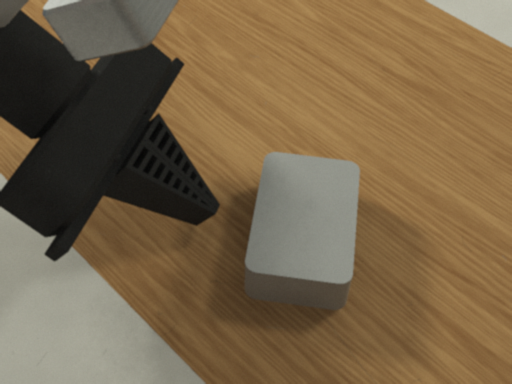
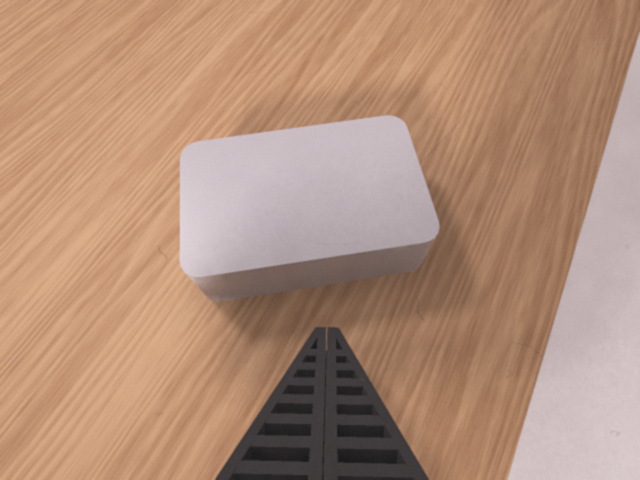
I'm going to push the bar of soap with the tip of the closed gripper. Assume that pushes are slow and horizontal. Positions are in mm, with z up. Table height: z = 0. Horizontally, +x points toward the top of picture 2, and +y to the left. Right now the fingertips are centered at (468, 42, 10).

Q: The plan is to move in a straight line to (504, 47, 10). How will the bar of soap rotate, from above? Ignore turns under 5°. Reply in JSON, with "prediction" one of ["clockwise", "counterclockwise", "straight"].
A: {"prediction": "straight"}

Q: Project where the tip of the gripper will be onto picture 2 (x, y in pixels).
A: (310, 242)

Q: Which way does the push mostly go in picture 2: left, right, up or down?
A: up

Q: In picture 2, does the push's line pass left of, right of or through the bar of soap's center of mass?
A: Through it
